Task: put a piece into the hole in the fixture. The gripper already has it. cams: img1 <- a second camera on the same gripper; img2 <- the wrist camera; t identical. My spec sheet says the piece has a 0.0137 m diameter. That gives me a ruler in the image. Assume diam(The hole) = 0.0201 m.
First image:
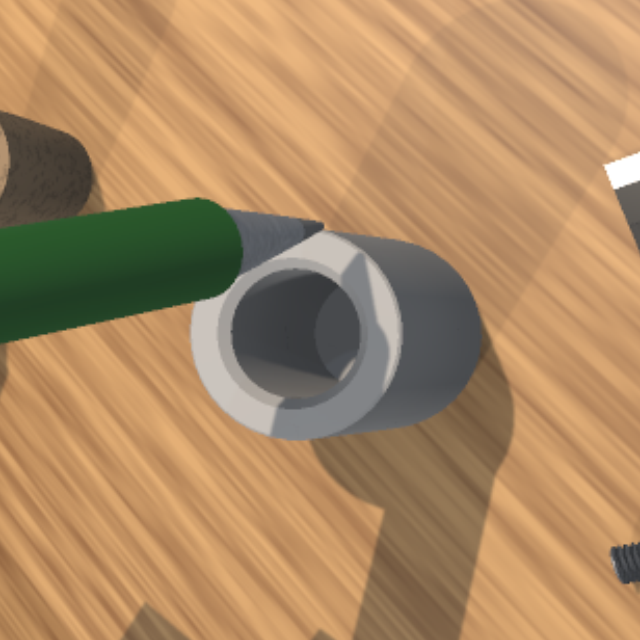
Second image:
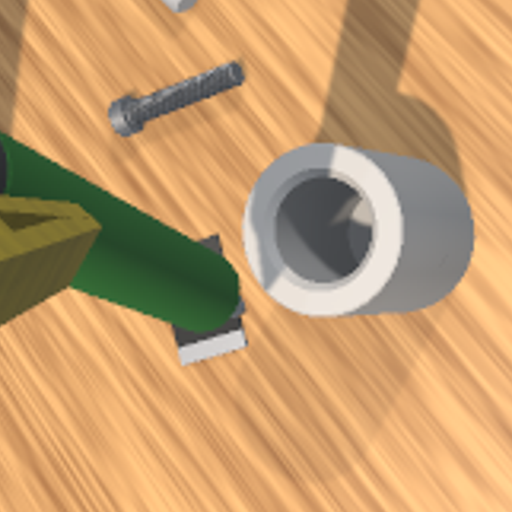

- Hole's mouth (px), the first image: (289, 333)
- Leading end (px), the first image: (319, 226)
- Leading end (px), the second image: (243, 310)
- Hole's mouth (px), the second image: (318, 229)
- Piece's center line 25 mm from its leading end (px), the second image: (203, 292)
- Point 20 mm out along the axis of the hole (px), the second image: (268, 226)
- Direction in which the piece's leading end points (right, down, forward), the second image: [0.40, 0.21, 0.89]
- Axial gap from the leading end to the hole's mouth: 11.6 mm
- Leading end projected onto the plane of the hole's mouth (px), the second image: (272, 308)
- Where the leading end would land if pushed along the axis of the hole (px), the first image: (350, 230)
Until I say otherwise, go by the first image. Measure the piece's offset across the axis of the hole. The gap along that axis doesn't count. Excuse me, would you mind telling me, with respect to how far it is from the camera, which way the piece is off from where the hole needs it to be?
Too near the camera
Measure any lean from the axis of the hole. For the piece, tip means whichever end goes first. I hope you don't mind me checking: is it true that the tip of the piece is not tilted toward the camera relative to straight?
No
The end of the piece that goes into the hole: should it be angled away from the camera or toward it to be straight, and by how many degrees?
Away from the camera, 12°
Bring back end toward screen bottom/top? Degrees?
Toward screen top, 10°
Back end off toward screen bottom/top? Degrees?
Toward screen bottom, 10°
